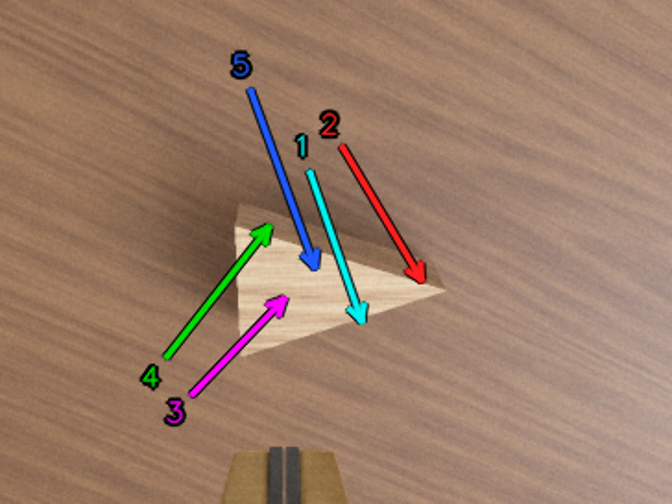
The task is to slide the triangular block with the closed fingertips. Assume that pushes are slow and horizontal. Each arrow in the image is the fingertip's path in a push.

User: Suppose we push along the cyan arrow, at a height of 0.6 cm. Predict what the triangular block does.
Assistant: It slides, and turns clockwise by about 25° (seen from above).
